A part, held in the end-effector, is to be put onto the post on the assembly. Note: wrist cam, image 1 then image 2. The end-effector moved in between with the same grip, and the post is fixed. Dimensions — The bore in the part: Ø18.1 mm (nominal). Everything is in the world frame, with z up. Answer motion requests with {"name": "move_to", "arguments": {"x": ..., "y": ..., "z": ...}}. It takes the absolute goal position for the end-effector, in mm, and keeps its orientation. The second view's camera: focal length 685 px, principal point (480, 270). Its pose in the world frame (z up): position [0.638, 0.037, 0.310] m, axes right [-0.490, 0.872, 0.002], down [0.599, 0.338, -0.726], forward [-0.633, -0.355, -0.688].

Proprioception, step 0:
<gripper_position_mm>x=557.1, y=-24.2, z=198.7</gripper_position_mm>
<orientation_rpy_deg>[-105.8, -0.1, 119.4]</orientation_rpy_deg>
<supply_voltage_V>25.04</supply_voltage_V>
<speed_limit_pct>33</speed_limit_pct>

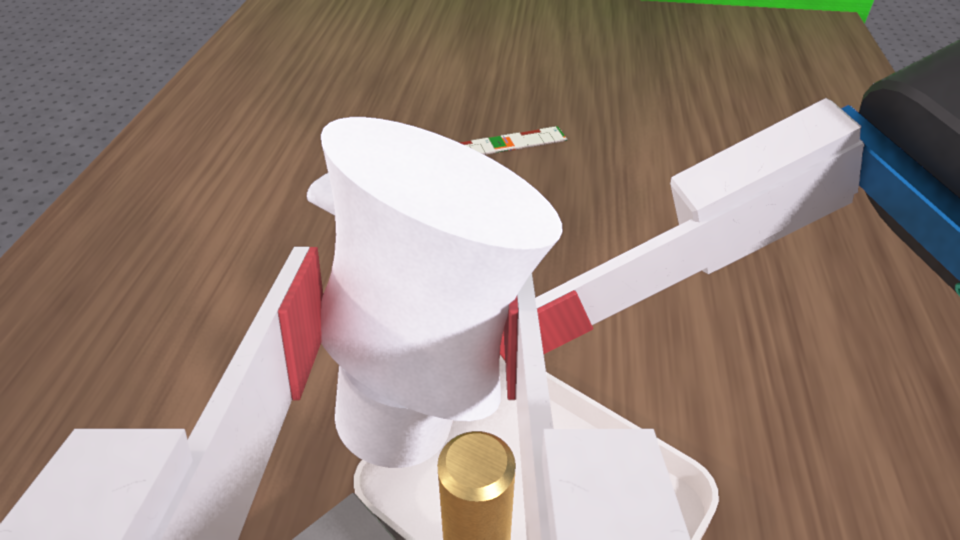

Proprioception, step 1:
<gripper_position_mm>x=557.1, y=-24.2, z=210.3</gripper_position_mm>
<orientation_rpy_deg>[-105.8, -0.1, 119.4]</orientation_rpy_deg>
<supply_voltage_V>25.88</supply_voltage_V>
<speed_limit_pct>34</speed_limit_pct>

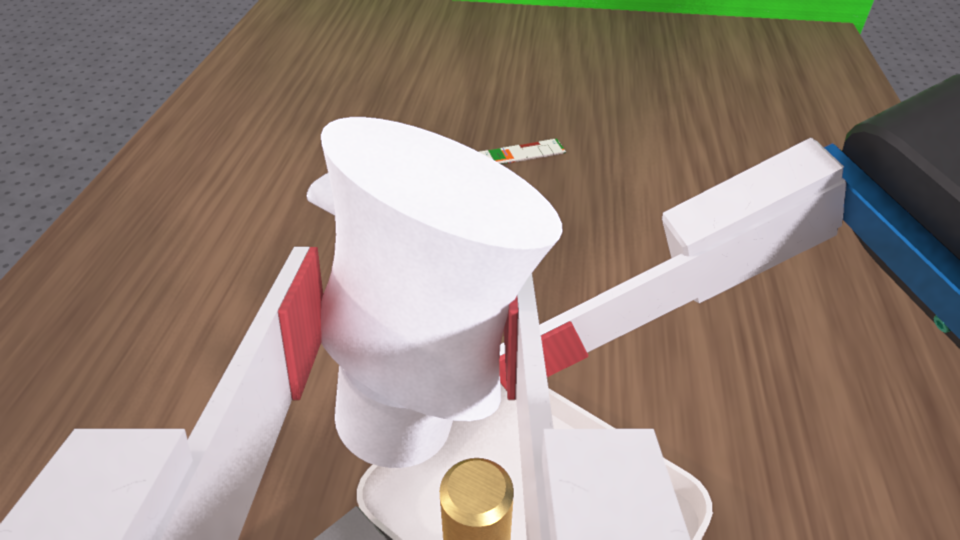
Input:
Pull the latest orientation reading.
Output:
[-105.8, -0.1, 119.4]
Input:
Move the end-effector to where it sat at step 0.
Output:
{"name": "move_to", "arguments": {"x": 557.1, "y": -24.2, "z": 198.7}}
